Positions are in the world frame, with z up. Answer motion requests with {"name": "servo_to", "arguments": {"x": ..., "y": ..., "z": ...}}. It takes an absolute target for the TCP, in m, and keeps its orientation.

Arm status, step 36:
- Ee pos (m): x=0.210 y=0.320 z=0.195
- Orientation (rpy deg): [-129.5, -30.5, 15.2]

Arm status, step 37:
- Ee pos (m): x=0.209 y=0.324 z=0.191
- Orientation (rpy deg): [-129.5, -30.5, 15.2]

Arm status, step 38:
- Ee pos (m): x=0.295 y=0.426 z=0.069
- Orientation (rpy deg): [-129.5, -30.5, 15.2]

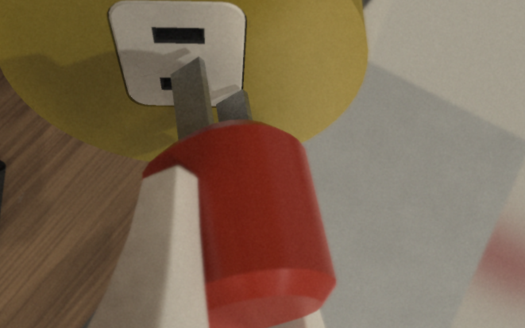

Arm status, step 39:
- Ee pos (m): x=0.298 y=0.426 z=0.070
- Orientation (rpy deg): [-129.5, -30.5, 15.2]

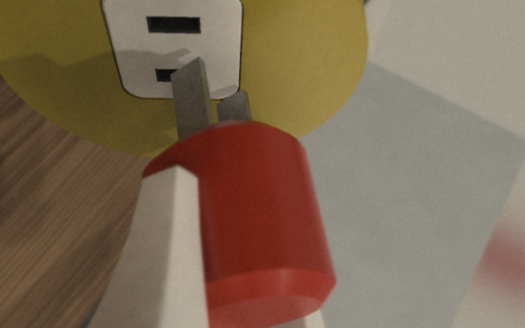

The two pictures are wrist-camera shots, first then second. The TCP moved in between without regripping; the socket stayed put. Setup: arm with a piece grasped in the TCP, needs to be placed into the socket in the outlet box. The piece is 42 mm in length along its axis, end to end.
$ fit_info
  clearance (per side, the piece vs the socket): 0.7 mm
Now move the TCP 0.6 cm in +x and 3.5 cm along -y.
{"name": "servo_to", "arguments": {"x": 0.304, "y": 0.391, "z": 0.070}}

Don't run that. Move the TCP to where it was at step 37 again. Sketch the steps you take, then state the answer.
Now at x=0.298 y=0.426 z=0.070
Move by x=-0.089 y=-0.102 z=0.121
x: 0.298 - 0.089 = 0.209
y: 0.426 - 0.102 = 0.324
z: 0.070 + 0.121 = 0.191
=> {"name": "servo_to", "arguments": {"x": 0.209, "y": 0.324, "z": 0.191}}
